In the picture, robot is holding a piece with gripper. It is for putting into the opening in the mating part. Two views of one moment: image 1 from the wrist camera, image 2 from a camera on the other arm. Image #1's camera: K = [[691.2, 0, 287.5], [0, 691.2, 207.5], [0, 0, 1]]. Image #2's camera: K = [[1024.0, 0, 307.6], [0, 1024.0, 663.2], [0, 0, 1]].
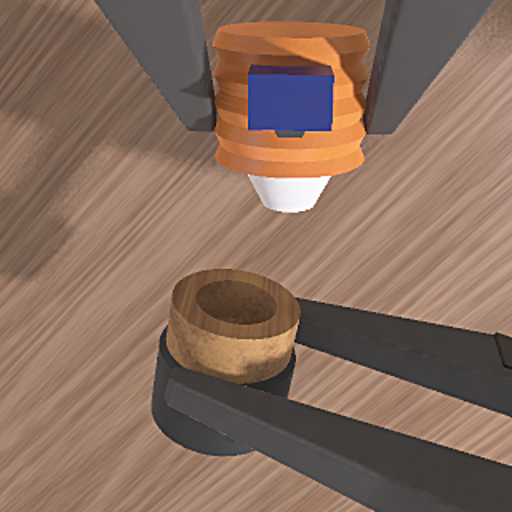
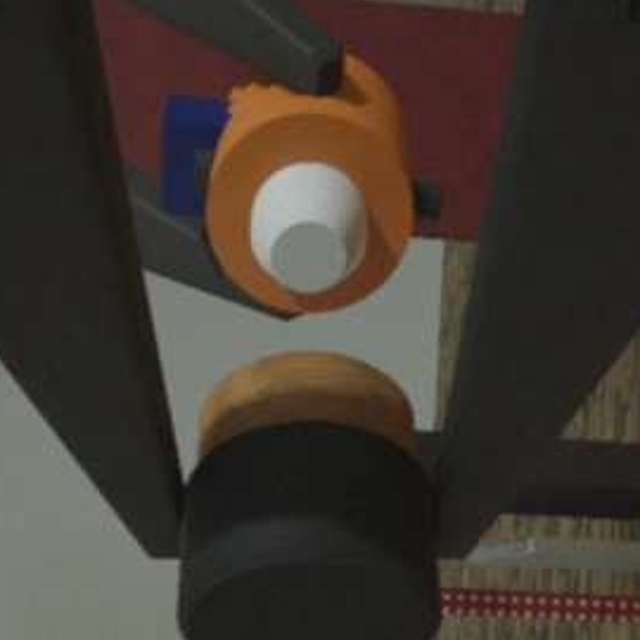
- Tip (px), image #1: (288, 202)
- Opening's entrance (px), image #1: (236, 301)
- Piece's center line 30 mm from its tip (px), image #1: (291, 68)
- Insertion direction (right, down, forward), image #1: [-0.18, 0.90, 0.39]
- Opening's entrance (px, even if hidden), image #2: (306, 431)
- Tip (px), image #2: (308, 258)
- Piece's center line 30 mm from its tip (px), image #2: (311, 164)
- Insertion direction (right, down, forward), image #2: [0.01, 0.87, -0.49]
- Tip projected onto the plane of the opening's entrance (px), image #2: (310, 394)
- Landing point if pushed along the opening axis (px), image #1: (267, 307)
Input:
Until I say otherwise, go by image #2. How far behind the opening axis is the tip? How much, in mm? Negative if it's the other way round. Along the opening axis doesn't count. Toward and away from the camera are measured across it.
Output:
-7.5
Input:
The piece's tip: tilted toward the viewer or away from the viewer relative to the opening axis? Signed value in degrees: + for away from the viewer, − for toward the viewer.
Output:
-9.9
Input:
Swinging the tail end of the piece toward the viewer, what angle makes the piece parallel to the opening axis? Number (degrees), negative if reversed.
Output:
+9.9
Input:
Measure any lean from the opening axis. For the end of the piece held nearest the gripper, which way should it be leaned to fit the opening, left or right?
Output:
left
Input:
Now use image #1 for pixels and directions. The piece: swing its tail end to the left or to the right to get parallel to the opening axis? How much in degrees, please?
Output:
Right, 9.7°
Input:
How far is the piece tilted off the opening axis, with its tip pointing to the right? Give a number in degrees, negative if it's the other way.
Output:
+9.7
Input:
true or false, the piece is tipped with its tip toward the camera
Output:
true
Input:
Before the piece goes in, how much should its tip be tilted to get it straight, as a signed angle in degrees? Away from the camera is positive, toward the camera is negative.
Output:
+2.3°
